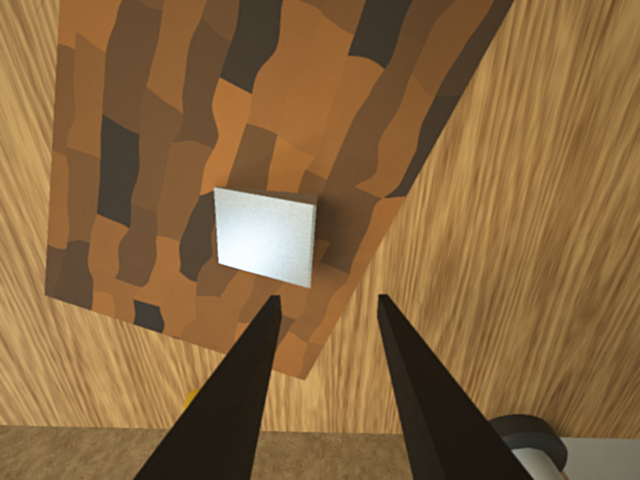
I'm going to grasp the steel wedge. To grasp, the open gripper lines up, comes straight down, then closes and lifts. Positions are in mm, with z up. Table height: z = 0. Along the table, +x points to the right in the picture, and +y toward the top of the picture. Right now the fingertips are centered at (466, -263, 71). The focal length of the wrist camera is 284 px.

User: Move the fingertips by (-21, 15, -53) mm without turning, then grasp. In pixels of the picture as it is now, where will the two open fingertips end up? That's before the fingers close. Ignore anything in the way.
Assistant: (260, 240) and (335, 239)

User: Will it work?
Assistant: No.

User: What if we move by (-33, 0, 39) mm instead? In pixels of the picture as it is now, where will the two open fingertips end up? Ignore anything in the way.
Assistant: (185, 361) and (310, 361)

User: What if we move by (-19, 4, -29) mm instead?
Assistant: (257, 271) and (339, 270)

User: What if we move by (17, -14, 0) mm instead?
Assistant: (313, 327) and (406, 327)

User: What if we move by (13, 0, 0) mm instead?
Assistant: (306, 305) and (403, 305)
